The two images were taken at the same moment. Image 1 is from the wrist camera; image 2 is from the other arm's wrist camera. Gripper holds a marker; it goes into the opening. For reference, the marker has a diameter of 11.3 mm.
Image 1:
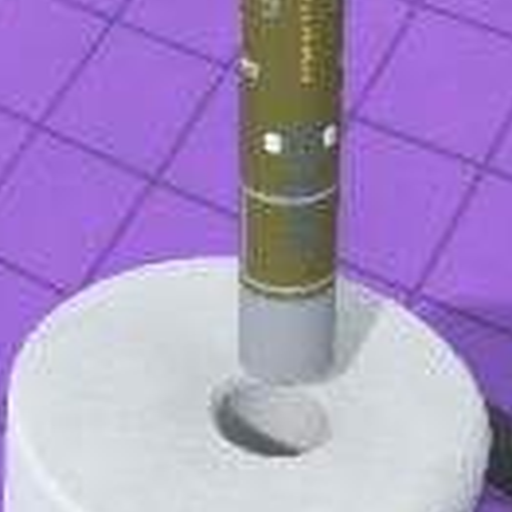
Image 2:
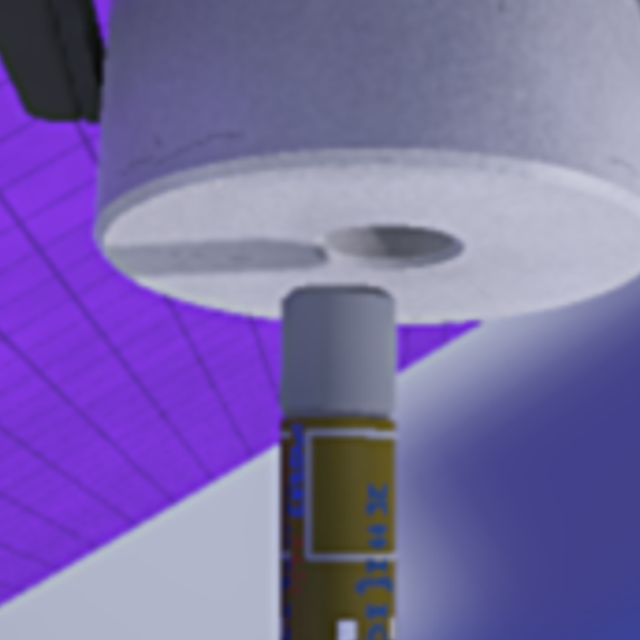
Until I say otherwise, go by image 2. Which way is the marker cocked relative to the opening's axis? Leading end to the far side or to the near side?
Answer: Near side
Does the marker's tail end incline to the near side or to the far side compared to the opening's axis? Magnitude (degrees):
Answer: 7 deg to the far side
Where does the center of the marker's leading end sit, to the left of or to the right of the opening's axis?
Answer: Left
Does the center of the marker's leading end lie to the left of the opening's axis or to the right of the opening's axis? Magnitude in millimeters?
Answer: 4.9 mm left
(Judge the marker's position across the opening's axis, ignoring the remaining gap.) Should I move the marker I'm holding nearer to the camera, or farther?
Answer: I should move it nearer.
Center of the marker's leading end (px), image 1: (285, 361)
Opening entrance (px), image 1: (273, 413)
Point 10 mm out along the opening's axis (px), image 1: (284, 349)
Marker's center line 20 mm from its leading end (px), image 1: (288, 219)
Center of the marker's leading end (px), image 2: (338, 290)
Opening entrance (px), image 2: (388, 248)
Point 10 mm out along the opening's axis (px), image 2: (388, 347)
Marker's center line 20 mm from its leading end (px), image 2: (337, 494)
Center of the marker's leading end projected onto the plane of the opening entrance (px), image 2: (338, 253)
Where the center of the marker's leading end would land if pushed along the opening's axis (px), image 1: (281, 385)
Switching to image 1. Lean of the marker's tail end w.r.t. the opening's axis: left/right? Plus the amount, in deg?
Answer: 6 deg left
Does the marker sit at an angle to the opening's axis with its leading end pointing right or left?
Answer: Right
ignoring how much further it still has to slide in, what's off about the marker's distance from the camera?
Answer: it's too far
